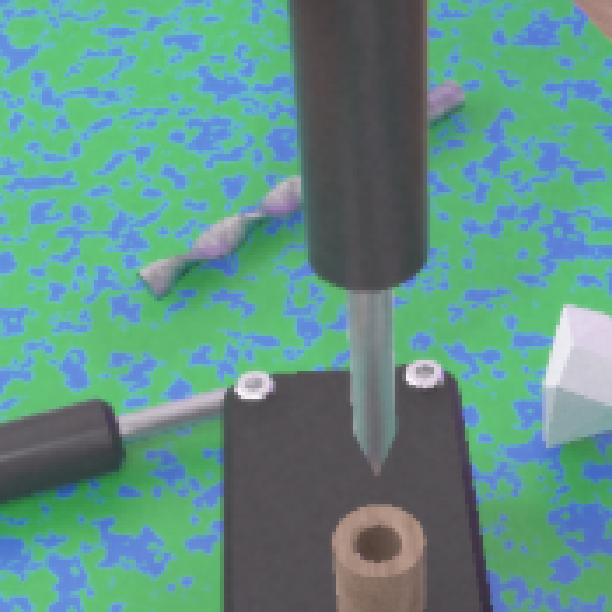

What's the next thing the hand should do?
It's lined up and straight, so push it straight in.
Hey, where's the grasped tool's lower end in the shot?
(376, 471)
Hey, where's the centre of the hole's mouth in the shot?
(378, 540)
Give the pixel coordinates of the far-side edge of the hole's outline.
(377, 522)
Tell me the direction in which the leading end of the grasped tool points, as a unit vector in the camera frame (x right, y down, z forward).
[0.05, 0.72, 0.69]
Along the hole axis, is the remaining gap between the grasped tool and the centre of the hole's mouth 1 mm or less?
no
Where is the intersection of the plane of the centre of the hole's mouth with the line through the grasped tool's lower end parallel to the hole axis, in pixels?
(379, 542)
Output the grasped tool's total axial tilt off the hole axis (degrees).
0°
